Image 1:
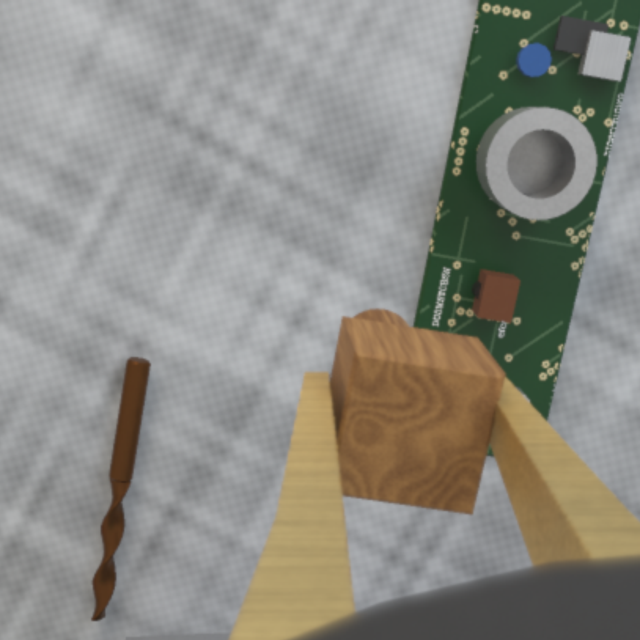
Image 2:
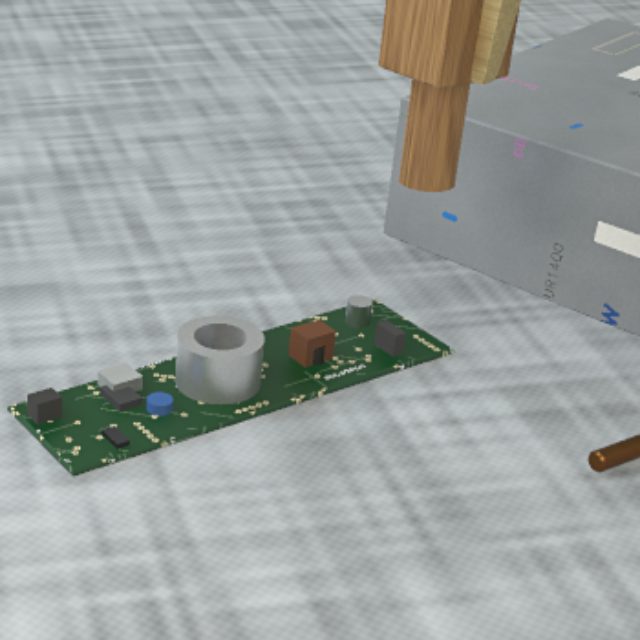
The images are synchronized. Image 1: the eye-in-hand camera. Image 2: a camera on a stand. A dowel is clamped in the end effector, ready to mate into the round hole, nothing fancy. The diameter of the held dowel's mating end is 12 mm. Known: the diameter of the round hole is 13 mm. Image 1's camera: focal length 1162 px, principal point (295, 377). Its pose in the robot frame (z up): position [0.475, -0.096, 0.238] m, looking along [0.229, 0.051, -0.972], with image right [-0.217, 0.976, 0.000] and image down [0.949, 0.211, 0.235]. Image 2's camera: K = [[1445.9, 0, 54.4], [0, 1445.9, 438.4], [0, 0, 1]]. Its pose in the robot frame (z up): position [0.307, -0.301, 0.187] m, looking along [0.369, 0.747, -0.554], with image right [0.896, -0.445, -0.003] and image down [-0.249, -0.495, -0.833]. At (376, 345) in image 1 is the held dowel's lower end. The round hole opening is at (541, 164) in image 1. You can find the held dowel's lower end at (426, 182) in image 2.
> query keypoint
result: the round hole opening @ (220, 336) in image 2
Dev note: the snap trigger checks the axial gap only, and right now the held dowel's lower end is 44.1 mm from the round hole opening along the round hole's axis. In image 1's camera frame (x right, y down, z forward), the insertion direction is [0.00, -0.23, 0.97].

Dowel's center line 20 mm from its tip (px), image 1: (392, 382)
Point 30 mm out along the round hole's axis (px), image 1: (579, 174)
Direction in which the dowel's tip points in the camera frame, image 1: [-0.05, -0.29, 0.96]
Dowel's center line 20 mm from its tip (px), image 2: (439, 91)
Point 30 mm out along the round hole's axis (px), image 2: (228, 222)
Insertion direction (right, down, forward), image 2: [0.00, 0.83, 0.55]
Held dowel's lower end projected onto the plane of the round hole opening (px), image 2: (400, 357)
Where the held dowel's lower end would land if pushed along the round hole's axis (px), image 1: (361, 298)

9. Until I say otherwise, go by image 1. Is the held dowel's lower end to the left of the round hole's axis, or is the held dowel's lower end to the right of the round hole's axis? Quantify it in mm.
33.8 mm left

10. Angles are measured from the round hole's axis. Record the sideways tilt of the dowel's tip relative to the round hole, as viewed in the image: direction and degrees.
Left, 3°

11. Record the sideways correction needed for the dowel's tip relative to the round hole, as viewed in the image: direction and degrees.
Right, 3°

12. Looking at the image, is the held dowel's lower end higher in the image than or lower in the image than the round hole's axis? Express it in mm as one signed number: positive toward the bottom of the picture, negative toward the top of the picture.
25.7

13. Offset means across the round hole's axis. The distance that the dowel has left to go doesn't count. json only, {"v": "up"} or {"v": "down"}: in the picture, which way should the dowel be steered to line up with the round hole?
{"v": "up"}

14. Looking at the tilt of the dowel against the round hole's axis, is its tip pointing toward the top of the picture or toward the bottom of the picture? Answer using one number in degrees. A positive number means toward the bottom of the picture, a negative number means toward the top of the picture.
-3

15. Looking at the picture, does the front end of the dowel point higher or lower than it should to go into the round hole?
higher

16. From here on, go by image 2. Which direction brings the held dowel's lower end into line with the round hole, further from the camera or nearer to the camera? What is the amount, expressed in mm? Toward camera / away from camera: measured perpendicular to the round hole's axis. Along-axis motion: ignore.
1.8 mm further

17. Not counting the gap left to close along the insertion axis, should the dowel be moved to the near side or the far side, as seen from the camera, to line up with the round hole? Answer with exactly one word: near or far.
far
